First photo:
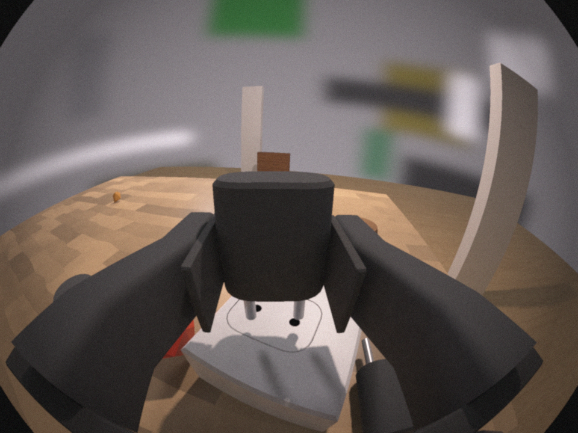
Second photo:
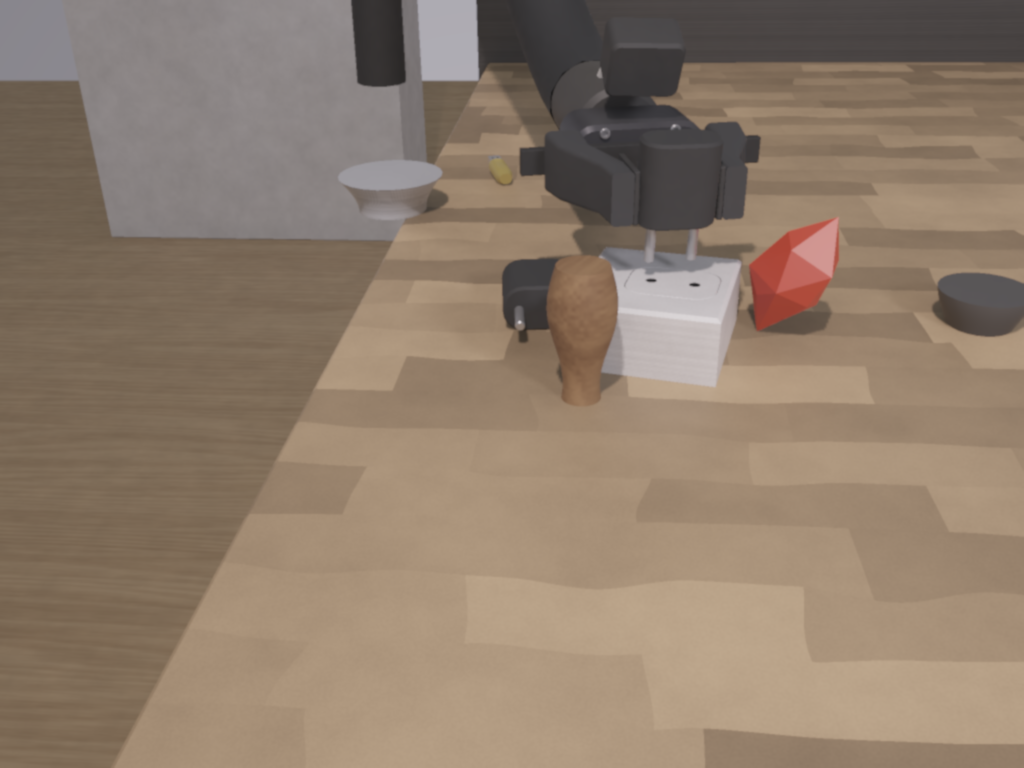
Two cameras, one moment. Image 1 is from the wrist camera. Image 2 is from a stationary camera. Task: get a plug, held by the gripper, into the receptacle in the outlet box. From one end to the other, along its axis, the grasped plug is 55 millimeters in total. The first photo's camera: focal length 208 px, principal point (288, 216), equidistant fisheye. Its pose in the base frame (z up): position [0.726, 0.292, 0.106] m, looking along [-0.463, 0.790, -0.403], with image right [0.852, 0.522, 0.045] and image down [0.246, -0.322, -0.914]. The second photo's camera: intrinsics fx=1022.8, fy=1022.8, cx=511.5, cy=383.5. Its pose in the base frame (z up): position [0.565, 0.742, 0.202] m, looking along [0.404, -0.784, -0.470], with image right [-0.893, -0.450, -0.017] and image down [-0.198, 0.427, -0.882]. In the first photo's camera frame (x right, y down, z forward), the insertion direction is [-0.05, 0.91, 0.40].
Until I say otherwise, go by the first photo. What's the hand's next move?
Swing the plug's tail end 4 deg to the near side, pivoting on its tip. Turn it 26 deg clockwise, as seen from its tail end. Move the plug 7.2 mm to the far side. Then push it straight in.
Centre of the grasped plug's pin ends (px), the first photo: (274, 317)
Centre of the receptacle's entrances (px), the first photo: (274, 315)
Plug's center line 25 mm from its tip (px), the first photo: (273, 267)
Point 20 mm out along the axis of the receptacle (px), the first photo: (275, 283)
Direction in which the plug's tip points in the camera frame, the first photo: [-0.02, 0.94, 0.34]
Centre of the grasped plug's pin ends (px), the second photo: (669, 260)
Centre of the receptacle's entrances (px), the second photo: (672, 282)
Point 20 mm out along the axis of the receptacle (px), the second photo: (675, 239)
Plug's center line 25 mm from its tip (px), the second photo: (674, 206)
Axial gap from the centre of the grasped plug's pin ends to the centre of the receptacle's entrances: 7.7 mm
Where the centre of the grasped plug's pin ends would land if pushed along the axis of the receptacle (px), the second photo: (668, 276)
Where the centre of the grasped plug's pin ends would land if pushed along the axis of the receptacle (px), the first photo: (274, 327)
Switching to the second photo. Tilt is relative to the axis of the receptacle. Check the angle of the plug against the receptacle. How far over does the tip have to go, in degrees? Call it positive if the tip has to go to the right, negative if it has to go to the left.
+2°
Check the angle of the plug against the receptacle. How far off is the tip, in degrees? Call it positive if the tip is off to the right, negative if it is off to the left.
-2°
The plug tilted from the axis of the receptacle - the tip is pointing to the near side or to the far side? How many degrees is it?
Far side, 3 deg
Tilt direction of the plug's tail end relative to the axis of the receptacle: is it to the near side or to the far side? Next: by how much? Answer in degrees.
Near side, 3 deg
